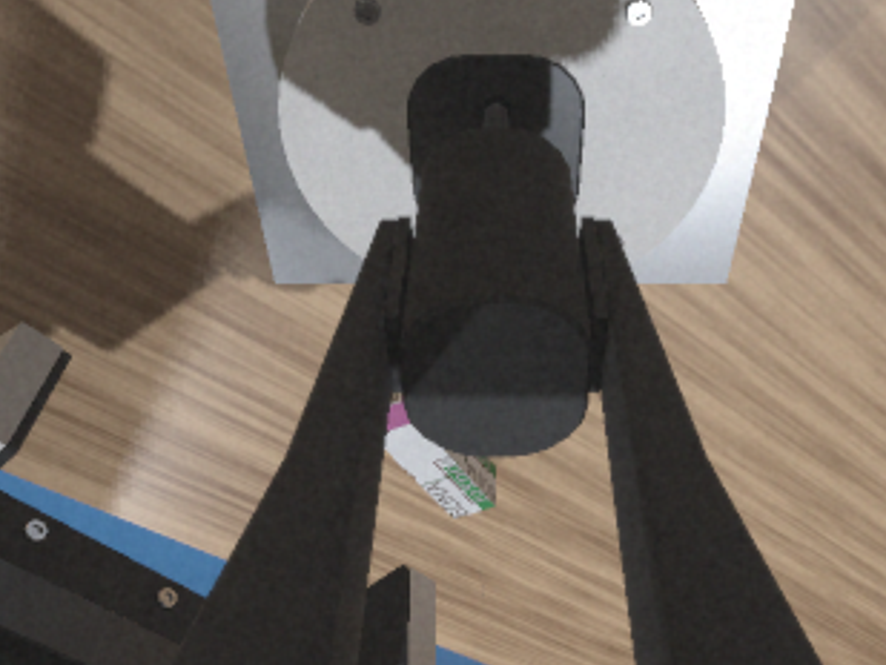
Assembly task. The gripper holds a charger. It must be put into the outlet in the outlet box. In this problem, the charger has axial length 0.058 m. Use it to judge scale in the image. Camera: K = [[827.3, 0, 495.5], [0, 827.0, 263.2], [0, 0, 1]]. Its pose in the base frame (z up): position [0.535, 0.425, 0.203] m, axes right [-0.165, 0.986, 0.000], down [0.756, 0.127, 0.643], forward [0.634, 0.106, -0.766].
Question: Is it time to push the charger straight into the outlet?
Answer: Yes. It's lined up and straight, so push it straight in.

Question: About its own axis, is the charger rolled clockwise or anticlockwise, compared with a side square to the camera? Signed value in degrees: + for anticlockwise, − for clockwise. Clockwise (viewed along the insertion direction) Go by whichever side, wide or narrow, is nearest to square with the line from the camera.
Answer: 0

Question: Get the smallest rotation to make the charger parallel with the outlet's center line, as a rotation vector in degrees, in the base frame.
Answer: [0, 0, 0]

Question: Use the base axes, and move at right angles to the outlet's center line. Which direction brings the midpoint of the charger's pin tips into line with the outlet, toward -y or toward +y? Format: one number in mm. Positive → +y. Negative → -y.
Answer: 0

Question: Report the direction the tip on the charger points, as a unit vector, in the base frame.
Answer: [0.00, 0.00, -1.00]

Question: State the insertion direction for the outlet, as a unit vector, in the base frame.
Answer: [0.00, 0.00, -1.00]
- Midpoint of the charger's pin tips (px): (496, 156)
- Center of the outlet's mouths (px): (496, 153)
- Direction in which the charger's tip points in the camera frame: [0.00, -0.64, 0.77]
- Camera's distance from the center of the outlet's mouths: 16.0 cm
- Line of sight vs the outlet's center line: 32 deg
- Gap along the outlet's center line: 1 mm
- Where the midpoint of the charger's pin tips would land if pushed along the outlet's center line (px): (496, 153)
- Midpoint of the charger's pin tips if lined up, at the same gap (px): (496, 156)
